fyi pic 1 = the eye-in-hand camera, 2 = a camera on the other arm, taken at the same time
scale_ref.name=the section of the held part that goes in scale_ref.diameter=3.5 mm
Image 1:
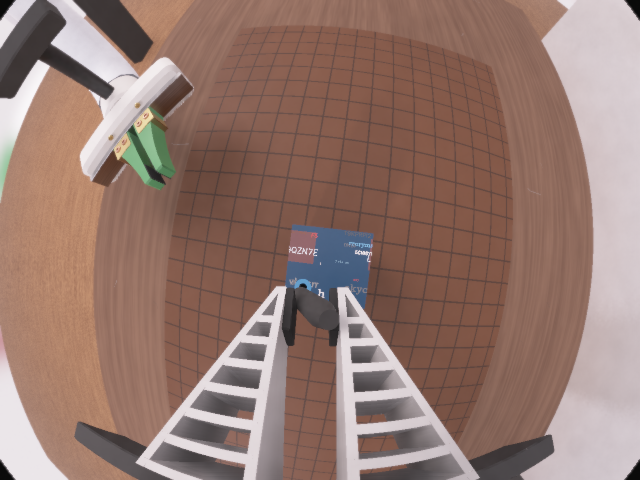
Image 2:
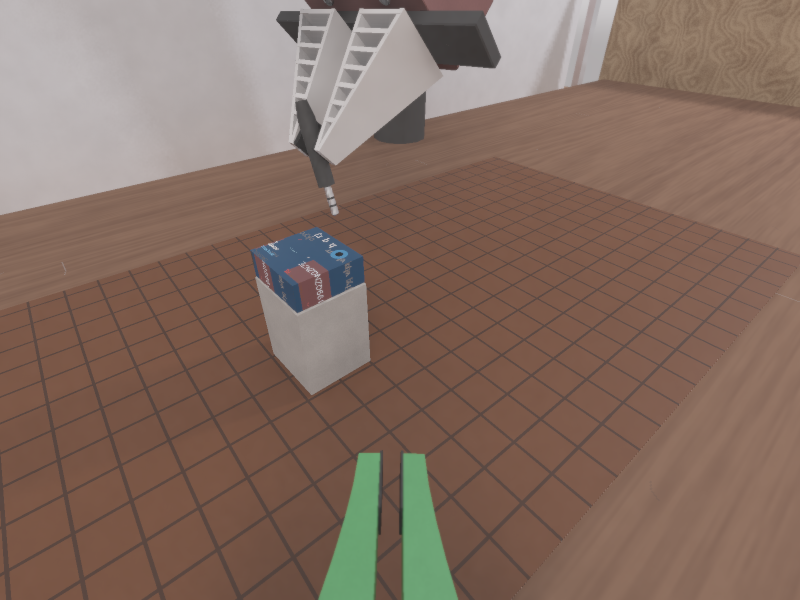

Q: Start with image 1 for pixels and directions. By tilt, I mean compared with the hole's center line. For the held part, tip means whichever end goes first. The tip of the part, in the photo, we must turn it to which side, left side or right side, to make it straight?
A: right

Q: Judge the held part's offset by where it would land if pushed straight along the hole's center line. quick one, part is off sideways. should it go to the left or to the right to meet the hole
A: to the right
